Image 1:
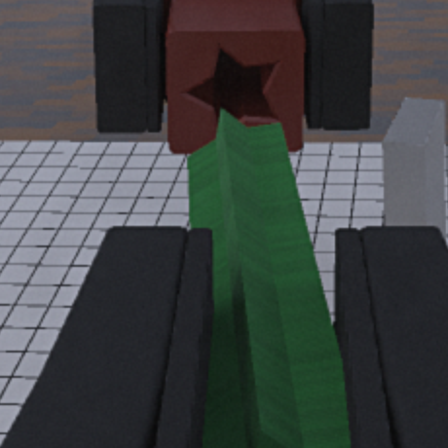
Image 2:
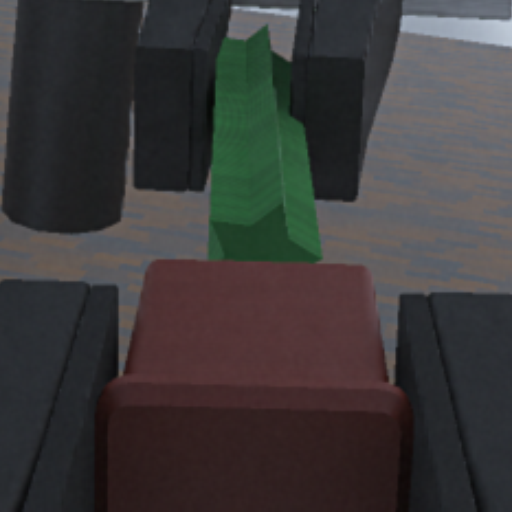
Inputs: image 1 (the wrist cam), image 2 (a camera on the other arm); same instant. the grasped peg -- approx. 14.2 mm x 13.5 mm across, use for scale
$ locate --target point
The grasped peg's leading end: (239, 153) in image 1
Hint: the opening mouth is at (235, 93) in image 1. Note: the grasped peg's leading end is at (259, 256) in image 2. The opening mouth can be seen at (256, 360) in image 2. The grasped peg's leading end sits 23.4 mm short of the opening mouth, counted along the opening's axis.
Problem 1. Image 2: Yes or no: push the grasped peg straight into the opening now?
Yes. It's lined up and straight, so push it straight in.
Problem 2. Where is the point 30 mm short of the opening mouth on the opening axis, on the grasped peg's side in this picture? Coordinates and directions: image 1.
(240, 171)
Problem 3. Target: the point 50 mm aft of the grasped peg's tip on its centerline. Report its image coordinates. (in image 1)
(268, 350)
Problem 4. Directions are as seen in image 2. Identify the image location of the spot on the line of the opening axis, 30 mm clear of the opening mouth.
(260, 230)
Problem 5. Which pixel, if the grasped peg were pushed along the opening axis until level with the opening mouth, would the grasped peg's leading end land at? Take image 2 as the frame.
(256, 362)
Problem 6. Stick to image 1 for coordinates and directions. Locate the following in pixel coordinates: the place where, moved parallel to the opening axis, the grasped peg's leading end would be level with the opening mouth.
(235, 95)
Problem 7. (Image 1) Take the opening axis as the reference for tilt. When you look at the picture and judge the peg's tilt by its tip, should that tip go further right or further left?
The tip should go further right.
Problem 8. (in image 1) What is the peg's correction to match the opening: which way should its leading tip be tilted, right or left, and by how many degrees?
Right, 2 degrees
